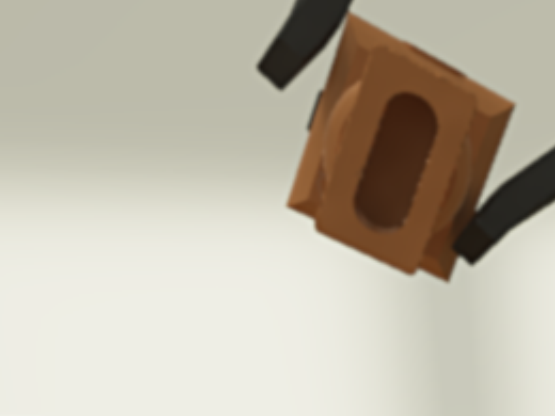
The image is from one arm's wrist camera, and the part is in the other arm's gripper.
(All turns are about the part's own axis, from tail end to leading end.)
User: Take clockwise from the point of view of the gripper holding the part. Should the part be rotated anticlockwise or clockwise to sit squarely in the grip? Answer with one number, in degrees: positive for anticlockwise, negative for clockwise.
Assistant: +19
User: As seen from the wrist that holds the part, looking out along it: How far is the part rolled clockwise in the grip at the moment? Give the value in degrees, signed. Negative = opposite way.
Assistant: +19
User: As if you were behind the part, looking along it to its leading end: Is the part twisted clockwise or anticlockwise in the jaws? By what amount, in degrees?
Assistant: clockwise, 19°
